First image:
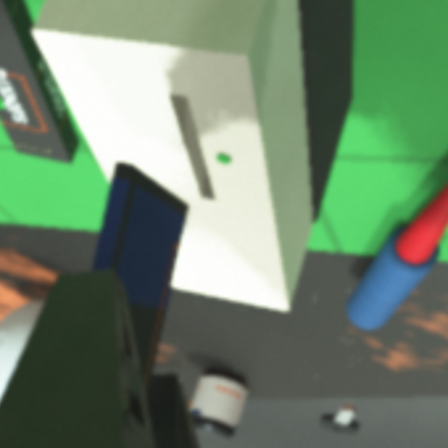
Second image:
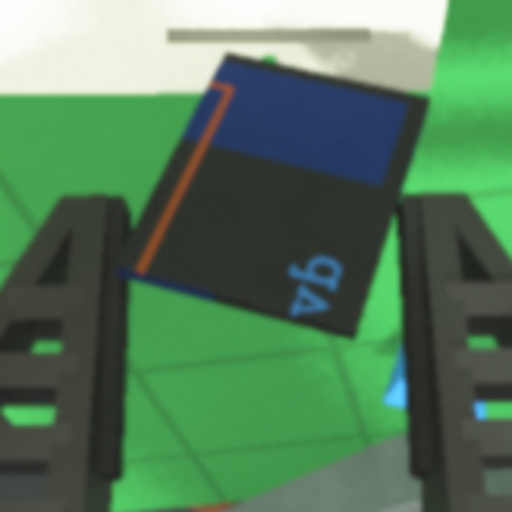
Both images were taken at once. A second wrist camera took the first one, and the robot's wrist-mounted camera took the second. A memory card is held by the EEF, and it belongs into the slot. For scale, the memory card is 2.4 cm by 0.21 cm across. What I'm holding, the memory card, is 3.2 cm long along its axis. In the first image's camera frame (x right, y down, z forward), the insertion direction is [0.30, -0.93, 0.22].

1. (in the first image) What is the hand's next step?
Swing the memory card's back end 6° left and 18° closer to the camera, pivoting on its leading end. Shift the memory card 3 mm right and 6 mm farther from the camera. Then push it straight in.
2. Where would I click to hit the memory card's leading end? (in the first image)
(157, 184)
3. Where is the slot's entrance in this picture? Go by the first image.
(194, 152)
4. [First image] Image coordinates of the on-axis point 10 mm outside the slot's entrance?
(171, 221)
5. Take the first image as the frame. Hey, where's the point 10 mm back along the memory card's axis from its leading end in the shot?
(139, 266)
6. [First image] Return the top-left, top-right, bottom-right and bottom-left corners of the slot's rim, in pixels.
(167, 93), (187, 96), (216, 201), (200, 198)
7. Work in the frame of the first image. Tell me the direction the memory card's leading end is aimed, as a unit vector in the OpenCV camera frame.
[0.22, -0.97, -0.08]
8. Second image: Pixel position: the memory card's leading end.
(326, 79)
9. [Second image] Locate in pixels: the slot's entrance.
(268, 35)
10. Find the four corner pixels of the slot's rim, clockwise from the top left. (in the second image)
(165, 28), (371, 26), (369, 42), (167, 44)
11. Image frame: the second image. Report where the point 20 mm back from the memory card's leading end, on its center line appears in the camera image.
(271, 209)
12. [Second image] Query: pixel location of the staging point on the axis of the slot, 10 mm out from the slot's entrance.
(269, 94)
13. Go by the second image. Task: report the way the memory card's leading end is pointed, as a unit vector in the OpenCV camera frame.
[0.31, -0.76, 0.57]
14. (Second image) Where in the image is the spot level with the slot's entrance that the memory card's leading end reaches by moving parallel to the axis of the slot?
(323, 28)
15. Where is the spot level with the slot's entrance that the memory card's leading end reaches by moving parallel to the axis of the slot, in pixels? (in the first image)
(178, 122)
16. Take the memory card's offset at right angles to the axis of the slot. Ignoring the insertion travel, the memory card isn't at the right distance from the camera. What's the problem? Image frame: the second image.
It's too close to the camera.
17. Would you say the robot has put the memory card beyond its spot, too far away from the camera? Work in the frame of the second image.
No
